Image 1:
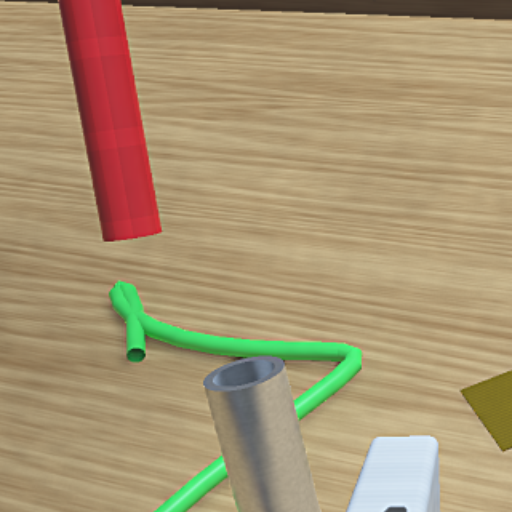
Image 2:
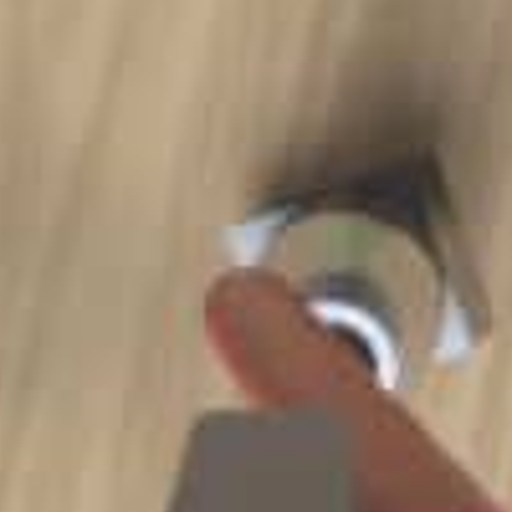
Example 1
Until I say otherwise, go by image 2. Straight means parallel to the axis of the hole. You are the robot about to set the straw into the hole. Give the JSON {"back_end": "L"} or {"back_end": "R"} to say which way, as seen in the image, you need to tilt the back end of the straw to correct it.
{"back_end": "L"}

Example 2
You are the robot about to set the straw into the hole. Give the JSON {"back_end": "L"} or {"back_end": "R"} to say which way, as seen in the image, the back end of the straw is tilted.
{"back_end": "R"}

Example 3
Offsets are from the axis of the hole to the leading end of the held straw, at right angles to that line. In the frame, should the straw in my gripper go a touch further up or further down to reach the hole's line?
down

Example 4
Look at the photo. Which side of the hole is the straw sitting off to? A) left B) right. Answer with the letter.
A

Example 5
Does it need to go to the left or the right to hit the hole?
right
